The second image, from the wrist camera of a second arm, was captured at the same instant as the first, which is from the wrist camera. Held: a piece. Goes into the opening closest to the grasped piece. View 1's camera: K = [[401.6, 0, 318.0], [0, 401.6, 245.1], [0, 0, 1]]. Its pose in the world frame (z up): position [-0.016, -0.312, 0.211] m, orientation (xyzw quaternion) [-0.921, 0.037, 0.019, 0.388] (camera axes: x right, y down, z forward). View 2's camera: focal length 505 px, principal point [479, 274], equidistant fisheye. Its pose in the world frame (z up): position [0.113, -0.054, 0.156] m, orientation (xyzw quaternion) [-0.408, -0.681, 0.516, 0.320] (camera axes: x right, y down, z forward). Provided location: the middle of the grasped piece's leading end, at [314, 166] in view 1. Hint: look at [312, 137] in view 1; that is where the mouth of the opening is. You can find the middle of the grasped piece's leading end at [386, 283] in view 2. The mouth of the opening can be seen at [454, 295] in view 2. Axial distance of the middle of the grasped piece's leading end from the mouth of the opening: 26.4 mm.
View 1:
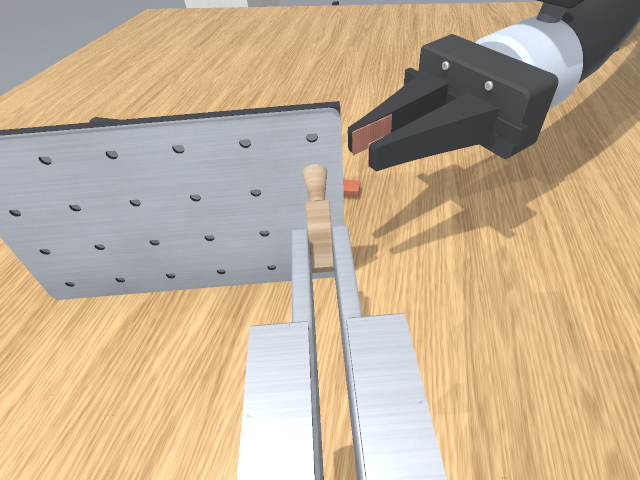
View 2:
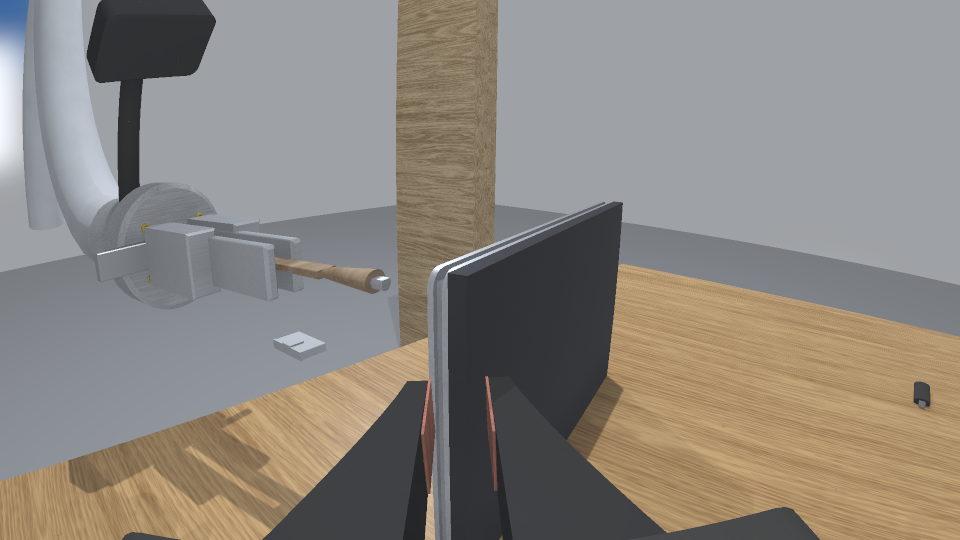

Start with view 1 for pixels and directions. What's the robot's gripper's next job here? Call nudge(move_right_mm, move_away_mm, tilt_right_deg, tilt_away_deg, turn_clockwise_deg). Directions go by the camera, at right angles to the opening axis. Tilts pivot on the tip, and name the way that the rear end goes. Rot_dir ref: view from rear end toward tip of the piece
nudge(0.0, 0.0, 0, 0, 0)
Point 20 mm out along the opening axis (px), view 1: [313, 158]
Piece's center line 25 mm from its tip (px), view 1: [317, 199]
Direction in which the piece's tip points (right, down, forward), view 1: [-0.05, -0.70, 0.72]
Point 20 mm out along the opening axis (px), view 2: [401, 286]
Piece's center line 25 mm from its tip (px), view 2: [332, 273]
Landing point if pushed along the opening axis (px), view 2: [454, 295]
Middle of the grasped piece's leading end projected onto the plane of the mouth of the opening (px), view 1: [312, 137]

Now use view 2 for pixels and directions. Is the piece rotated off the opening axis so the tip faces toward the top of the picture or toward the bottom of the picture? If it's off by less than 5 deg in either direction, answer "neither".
neither
